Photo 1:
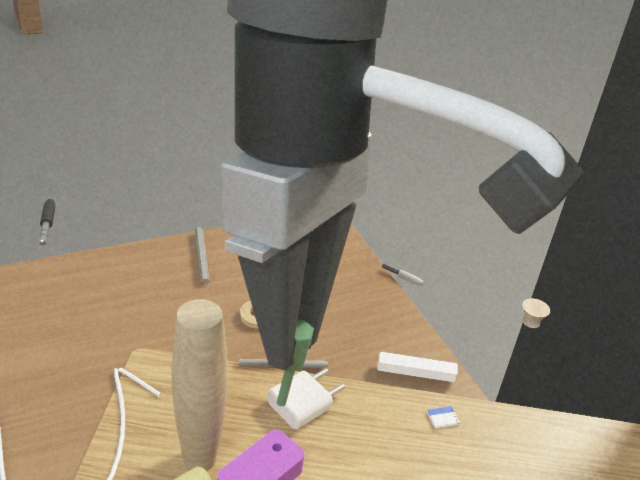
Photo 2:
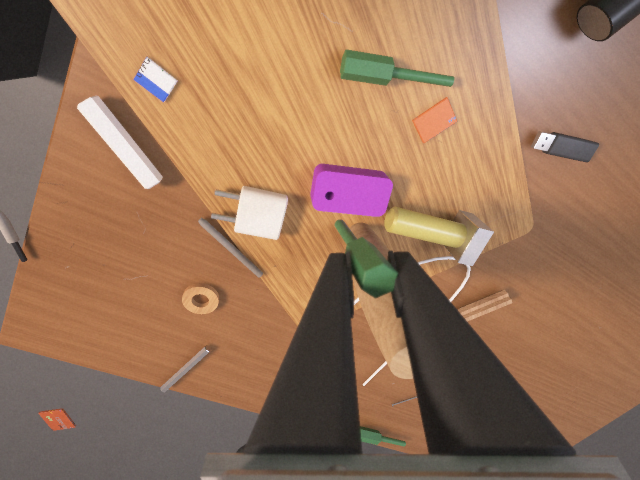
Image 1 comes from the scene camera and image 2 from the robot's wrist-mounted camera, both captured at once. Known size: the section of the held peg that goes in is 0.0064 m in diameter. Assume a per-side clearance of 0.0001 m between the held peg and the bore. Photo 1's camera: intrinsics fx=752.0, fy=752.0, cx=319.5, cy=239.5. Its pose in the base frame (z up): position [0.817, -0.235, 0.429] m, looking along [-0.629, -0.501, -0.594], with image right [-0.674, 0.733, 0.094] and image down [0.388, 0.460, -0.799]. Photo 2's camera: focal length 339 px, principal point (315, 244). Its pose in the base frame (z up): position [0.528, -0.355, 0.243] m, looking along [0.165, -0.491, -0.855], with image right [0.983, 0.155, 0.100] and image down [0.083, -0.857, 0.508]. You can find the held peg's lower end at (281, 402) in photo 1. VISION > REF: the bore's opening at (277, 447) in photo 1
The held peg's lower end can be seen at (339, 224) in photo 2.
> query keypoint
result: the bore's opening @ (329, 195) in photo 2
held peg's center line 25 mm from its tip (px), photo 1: (287, 379)
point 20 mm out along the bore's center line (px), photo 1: (278, 427)
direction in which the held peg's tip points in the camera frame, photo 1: [-0.18, 0.71, 0.69]
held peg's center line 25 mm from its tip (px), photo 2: (350, 239)
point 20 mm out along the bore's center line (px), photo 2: (333, 207)
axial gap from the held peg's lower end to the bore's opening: 44.7 mm
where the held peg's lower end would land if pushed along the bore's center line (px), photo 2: (329, 195)
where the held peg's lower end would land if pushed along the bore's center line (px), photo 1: (277, 447)

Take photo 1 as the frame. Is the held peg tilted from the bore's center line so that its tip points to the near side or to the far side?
far side

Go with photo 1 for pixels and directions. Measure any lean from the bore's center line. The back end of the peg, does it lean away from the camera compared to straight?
No

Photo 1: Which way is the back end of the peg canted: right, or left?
It's canted right.

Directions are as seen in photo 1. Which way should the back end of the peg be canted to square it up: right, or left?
It should be canted left.

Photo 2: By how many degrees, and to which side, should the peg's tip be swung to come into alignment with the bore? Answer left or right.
6 degrees, right

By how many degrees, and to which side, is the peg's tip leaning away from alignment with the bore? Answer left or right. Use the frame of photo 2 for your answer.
6 degrees, left
